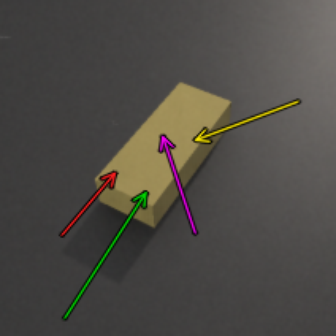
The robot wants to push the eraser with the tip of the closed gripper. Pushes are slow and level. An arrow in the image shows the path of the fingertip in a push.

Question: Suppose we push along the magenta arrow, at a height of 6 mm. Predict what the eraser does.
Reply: It slides, and turns clockwise by about 30° (seen from above).
